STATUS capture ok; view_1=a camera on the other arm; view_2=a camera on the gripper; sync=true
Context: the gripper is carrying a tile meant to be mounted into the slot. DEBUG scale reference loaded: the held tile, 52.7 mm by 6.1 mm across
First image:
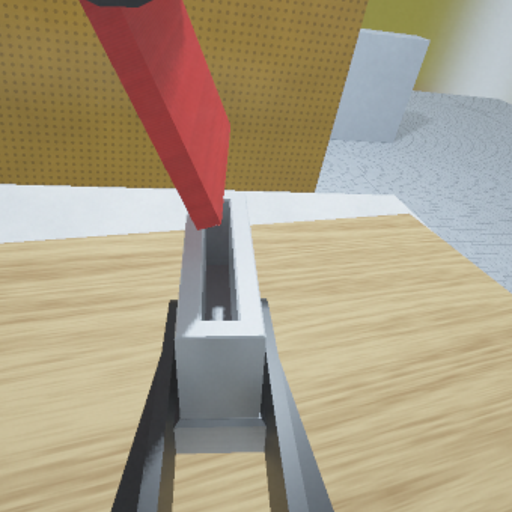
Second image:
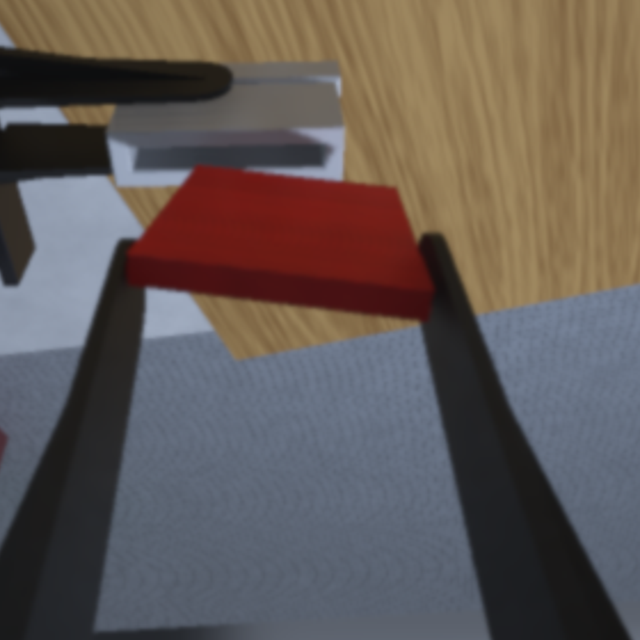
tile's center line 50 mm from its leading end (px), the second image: (282, 258)
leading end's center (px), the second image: (294, 186)
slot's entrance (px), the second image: (227, 158)
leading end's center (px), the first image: (216, 170)
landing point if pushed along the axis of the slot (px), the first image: (216, 213)
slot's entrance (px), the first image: (218, 247)
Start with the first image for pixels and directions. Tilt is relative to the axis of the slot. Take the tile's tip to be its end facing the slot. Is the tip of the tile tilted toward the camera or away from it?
away
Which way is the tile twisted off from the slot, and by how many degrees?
Clockwise, 5.6°
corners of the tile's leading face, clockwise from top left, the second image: (196, 164), (396, 186), (393, 208), (195, 186)
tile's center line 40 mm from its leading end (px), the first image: (154, 26)
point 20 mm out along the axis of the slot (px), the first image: (218, 178)
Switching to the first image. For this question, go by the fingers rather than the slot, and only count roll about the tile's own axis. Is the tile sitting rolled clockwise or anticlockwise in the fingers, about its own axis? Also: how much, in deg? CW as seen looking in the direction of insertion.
clockwise, 6.5°
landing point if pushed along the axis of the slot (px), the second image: (292, 156)
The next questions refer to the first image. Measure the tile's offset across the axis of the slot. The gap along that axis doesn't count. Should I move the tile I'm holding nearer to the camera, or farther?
I should move it nearer.
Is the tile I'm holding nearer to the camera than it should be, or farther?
It's farther than it should be.
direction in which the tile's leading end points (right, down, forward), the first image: [0.35, 0.73, 0.59]
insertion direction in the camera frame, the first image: [-0.01, 0.84, 0.54]
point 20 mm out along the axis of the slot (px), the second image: (223, 202)
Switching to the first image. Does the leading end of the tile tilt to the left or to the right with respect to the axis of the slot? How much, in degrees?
right, 20.7°
